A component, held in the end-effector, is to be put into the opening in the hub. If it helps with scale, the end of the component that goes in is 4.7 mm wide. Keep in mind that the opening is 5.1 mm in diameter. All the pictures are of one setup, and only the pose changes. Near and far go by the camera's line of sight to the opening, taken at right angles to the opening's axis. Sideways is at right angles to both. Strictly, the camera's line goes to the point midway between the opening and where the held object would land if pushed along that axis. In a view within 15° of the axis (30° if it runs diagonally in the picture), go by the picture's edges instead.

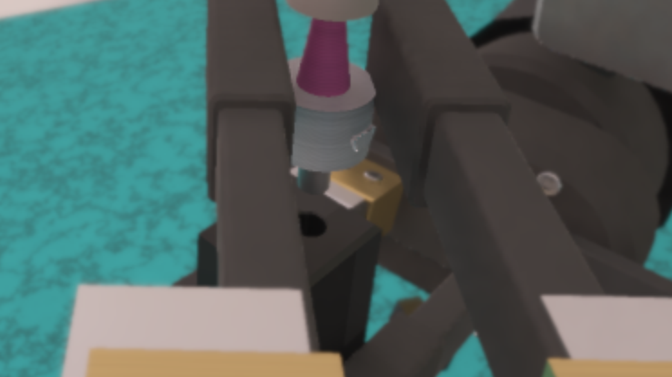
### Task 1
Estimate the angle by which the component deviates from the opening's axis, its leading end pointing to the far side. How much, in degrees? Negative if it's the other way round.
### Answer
0
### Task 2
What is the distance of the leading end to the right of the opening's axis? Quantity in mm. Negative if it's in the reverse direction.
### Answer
0.0
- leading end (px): (313, 184)

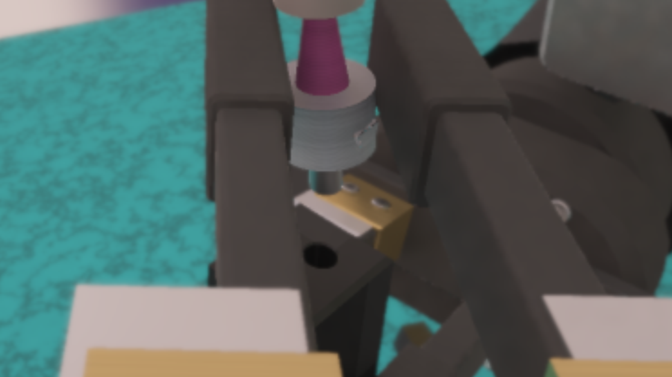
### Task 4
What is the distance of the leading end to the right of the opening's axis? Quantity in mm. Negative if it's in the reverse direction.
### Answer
-0.2
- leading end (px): (326, 185)

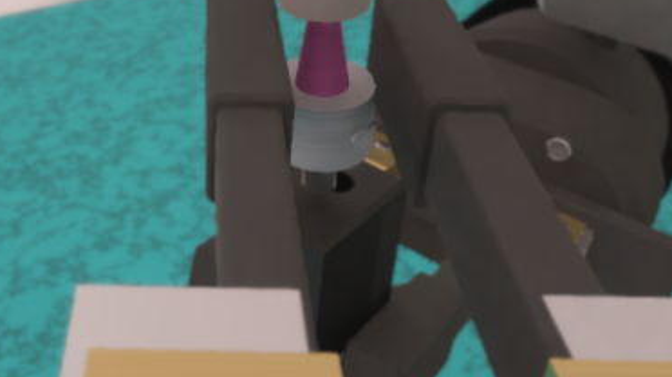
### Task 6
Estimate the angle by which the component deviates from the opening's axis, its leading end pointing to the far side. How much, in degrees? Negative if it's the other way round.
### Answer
1
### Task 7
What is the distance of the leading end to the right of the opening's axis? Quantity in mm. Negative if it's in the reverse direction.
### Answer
-2.4
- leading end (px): (319, 184)

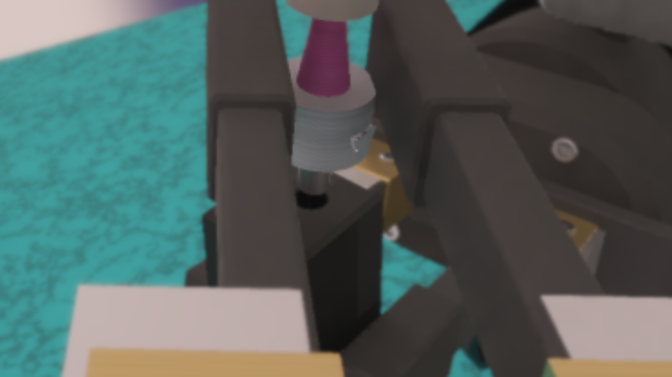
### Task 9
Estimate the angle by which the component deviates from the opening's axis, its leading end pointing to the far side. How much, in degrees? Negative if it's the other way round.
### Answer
1
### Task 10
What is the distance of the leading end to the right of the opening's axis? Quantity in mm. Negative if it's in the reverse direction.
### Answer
0.4
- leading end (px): (313, 184)

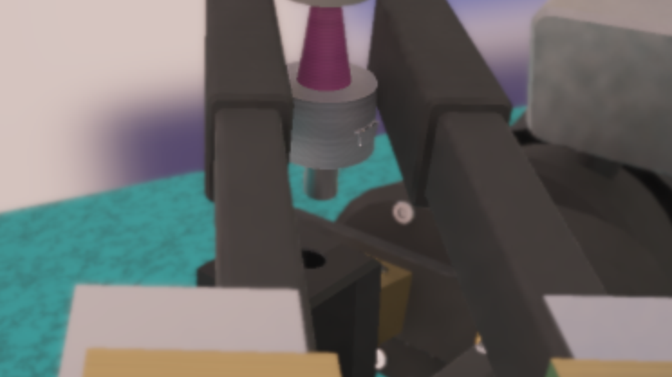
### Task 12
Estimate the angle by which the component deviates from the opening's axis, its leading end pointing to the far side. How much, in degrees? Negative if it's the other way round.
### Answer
6
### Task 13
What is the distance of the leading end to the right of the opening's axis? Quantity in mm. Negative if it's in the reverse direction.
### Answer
1.4
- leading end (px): (320, 192)

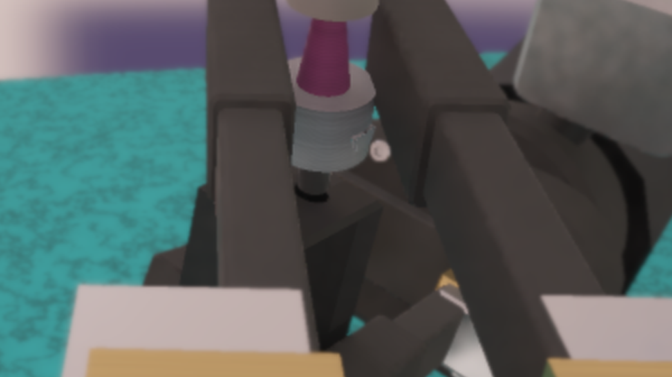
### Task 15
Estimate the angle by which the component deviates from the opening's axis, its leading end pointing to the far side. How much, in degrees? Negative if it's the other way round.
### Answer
9
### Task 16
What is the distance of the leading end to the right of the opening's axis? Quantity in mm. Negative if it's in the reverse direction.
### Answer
0.0
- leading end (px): (313, 184)

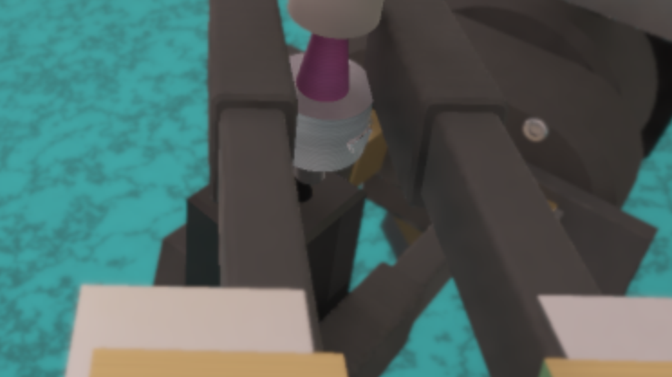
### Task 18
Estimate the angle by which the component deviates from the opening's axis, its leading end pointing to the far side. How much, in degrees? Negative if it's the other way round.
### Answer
2
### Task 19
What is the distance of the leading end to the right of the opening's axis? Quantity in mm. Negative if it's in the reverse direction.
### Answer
1.7
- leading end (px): (309, 173)

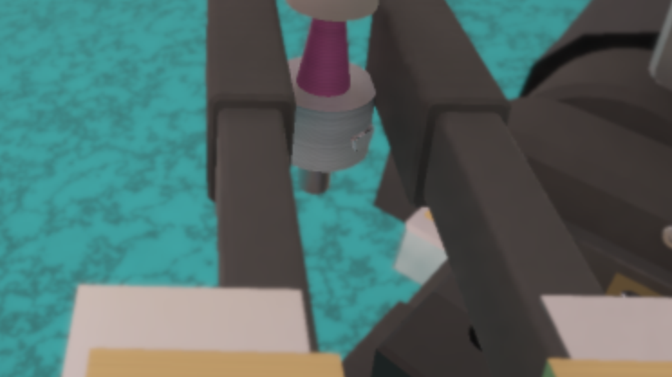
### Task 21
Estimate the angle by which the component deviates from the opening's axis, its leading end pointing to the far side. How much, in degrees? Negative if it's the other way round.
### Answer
-5
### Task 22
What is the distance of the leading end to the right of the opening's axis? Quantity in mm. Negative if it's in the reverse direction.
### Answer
-27.2
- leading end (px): (313, 184)
